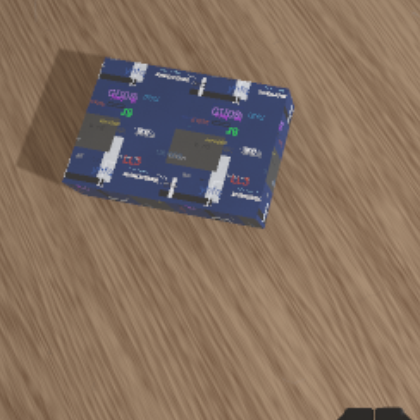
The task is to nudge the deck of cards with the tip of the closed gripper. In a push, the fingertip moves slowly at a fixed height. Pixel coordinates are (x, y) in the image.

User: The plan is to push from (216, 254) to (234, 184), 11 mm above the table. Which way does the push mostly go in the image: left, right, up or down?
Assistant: up

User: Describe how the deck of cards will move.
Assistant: It slides, and turns counterclockwise by about 15° (seen from above).
